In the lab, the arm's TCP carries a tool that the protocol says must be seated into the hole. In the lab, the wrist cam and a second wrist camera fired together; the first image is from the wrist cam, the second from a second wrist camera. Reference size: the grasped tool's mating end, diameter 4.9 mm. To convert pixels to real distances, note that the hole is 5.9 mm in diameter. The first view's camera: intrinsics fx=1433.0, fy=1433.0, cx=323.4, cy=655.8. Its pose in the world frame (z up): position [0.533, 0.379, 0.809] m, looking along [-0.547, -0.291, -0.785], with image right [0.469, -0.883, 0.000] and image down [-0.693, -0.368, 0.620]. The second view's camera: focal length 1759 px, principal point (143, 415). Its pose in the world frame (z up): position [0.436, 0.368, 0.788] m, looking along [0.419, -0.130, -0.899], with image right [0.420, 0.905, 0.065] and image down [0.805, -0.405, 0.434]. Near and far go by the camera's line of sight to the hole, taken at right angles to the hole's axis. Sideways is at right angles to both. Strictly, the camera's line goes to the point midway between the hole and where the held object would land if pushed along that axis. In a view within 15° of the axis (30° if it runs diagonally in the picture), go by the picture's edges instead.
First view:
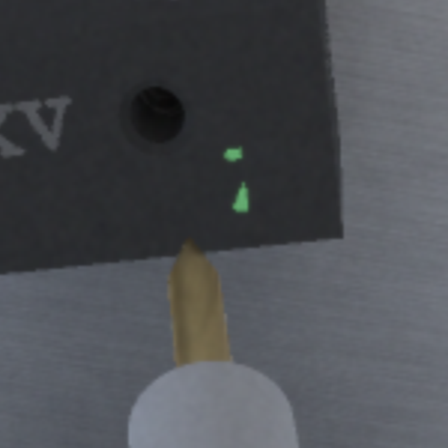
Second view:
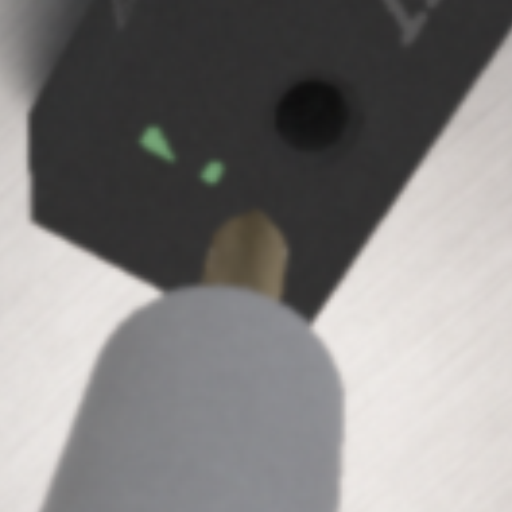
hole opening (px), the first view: (156, 118)
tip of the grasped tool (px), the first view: (189, 241)
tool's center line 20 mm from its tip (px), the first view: (203, 361)
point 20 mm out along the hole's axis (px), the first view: (137, 187)
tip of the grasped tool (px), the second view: (256, 213)
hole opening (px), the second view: (313, 120)
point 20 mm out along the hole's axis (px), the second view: (358, 203)
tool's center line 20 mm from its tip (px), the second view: (231, 332)
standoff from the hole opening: 20.2 mm
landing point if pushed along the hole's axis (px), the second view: (224, 128)
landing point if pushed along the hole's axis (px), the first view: (202, 167)
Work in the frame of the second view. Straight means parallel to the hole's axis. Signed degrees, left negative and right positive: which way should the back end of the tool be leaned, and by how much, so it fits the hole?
+10°
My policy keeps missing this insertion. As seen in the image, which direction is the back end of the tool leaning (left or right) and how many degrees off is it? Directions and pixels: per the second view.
Left, 10 degrees
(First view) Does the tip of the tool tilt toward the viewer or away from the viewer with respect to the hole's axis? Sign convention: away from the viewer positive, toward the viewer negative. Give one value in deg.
-6
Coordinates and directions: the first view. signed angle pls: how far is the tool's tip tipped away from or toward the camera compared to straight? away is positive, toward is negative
-6°
